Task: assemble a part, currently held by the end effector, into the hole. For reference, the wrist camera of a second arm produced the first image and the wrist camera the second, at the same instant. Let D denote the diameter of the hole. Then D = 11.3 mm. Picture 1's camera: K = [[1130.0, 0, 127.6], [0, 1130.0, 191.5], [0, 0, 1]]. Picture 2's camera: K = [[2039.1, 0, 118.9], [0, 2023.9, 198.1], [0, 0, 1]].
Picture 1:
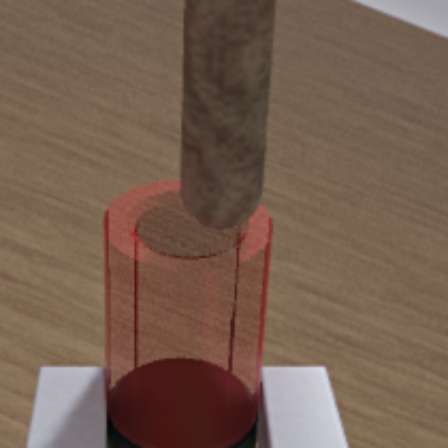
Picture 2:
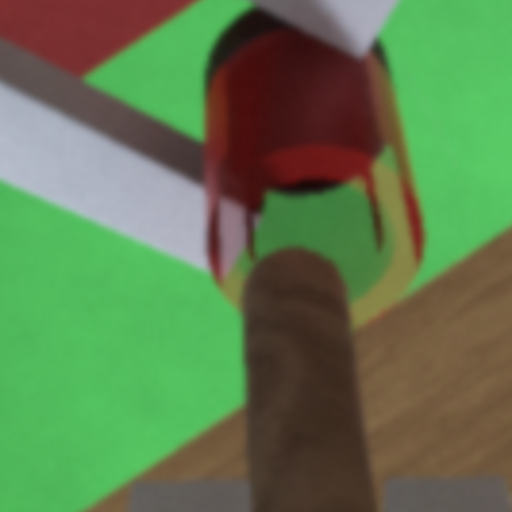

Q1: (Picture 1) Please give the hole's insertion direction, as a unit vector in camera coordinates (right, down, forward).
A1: [0.00, 0.85, 0.52]
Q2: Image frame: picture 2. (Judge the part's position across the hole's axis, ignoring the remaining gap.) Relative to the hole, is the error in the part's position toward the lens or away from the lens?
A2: Away from the lens
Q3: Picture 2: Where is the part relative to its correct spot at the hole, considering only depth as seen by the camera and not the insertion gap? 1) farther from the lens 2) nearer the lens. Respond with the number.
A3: 1
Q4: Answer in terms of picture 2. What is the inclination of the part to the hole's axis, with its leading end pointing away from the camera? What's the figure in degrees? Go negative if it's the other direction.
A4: 0
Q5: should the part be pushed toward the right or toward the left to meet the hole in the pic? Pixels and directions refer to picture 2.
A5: toward the right
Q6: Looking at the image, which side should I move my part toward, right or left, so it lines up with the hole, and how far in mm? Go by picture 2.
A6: Right, 2 mm
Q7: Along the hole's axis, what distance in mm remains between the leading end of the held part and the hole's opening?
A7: 0 mm
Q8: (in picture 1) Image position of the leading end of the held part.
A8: (220, 221)
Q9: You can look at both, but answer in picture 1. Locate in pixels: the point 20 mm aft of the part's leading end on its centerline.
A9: (227, 49)
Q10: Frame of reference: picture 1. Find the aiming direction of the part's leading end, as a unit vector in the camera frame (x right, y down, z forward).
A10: [0.00, 0.85, 0.52]
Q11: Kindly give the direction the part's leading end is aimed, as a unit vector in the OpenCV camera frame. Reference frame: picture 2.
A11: [0.03, -0.45, 0.89]
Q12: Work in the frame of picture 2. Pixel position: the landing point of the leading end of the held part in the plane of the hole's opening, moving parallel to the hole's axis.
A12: (292, 273)
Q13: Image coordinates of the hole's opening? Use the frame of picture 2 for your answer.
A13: (315, 243)
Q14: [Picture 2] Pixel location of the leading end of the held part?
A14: (292, 274)
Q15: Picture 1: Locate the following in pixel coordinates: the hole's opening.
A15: (187, 221)
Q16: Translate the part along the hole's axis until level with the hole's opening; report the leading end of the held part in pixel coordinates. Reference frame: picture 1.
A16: (219, 223)
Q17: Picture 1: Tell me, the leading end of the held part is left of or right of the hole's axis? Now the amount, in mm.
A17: Right, 3 mm
